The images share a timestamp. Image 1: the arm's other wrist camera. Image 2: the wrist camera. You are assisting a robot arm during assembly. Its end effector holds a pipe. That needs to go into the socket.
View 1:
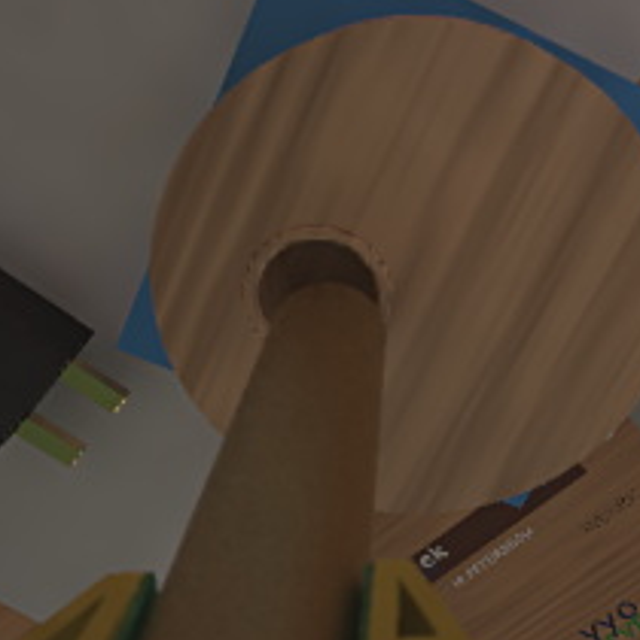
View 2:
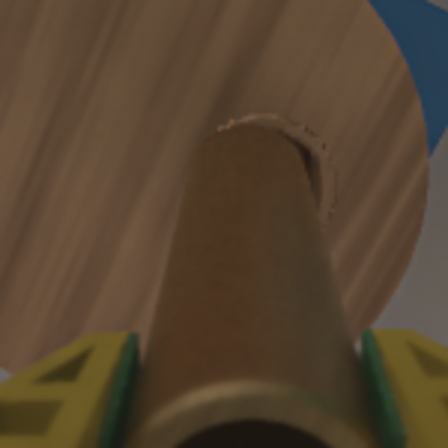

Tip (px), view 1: (329, 335)
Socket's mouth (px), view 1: (317, 297)
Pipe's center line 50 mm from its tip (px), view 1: (296, 475)
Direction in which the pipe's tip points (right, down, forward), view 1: [-0.06, -0.29, 0.96]
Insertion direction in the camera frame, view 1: [-0.04, -0.29, 0.96]
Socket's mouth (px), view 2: (262, 190)
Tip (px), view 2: (247, 181)
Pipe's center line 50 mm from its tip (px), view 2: (249, 281)
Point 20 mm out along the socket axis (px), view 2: (267, 220)
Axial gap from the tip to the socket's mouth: 9.7 mm
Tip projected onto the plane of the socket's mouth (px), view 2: (246, 169)
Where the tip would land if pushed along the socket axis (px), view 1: (334, 317)
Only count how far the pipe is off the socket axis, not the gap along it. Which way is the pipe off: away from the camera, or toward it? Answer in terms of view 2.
toward
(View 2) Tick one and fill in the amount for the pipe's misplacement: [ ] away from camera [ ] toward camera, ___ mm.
Toward camera, 5.4 mm
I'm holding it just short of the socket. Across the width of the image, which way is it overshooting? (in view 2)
To the left.
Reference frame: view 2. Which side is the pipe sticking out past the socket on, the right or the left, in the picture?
left
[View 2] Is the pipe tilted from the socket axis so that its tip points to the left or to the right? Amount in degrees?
Right, 1°
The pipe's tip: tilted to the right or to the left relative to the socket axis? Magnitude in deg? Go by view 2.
Right, 1°
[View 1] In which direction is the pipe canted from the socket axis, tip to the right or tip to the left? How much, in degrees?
Left, 1°
